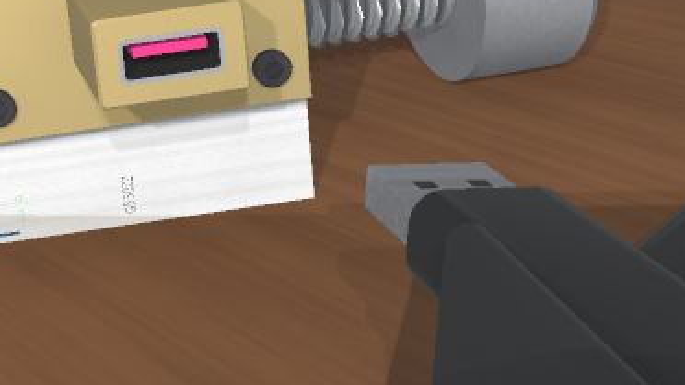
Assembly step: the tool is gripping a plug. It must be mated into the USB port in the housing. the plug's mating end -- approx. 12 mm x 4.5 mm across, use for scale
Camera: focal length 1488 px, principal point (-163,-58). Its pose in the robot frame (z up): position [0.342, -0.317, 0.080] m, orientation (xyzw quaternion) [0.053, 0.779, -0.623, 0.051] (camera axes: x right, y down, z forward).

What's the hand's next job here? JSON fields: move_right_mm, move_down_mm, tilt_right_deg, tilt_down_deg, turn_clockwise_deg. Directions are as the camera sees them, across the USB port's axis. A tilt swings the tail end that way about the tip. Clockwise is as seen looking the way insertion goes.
{"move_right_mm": -14.9, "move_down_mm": -0.3, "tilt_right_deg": -3, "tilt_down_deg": 0, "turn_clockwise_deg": -8}
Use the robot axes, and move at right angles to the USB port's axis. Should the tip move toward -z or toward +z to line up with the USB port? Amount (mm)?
+z, 3 mm
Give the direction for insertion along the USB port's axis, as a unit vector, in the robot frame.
[0.00, -1.00, 0.00]
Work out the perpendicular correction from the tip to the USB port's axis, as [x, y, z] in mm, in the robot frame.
[14.7, 0.0, 2.5]
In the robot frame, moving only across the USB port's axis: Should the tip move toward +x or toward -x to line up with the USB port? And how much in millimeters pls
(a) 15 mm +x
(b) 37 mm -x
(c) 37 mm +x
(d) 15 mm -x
a
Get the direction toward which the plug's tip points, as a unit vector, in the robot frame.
[0.05, -1.00, 0.00]
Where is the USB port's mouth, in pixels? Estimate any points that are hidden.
(171,56)
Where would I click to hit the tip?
(423,184)
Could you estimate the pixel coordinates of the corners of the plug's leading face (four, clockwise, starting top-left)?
(366,164), (484,161), (480,203), (363,207)
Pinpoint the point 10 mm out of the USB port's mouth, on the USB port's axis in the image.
(191,80)
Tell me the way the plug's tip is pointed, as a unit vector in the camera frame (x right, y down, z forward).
[-0.07, -0.21, 0.97]
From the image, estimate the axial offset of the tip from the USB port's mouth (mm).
43 mm
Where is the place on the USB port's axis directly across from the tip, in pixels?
(274,182)
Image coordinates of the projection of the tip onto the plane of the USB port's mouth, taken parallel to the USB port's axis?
(288,58)
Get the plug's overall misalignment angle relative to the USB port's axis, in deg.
3 degrees
